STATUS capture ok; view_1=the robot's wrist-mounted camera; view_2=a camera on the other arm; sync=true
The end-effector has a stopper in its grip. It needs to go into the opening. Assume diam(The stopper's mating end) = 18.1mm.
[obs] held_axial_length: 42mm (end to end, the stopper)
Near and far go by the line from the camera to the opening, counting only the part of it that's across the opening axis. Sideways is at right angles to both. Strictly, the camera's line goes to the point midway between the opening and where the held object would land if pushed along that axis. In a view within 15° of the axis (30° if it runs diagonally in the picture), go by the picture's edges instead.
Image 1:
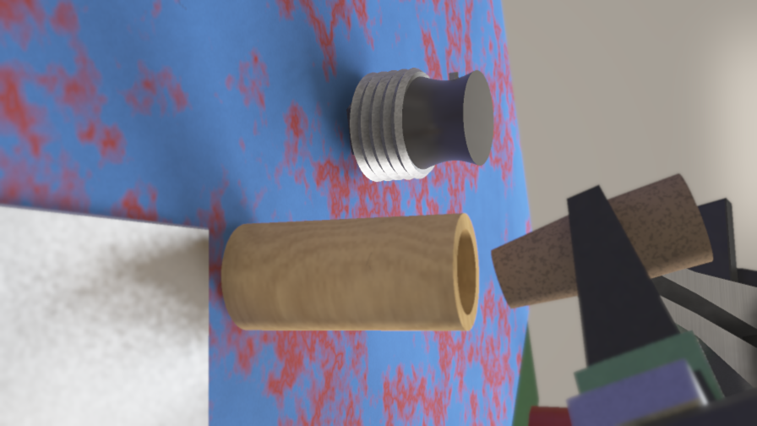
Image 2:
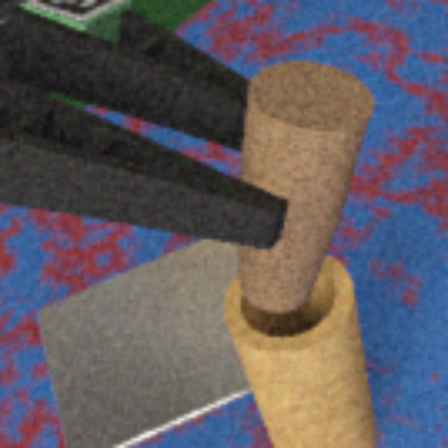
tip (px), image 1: (501, 279)
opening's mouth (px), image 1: (467, 271)
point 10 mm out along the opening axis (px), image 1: (512, 270)
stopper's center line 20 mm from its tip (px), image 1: (590, 250)
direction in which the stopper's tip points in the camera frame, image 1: [-0.91, 0.33, 0.25]
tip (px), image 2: (276, 284)
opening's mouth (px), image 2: (287, 297)
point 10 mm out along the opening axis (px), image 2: (279, 263)
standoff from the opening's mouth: 7.2 mm
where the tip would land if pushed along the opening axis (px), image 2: (282, 308)
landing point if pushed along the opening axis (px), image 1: (469, 279)

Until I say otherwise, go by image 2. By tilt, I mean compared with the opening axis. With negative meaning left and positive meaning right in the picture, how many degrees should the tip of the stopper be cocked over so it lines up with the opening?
17°

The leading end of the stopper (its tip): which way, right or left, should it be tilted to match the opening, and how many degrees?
Right, 17°

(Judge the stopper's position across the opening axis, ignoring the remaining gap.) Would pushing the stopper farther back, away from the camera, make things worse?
No

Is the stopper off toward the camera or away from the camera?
toward the camera
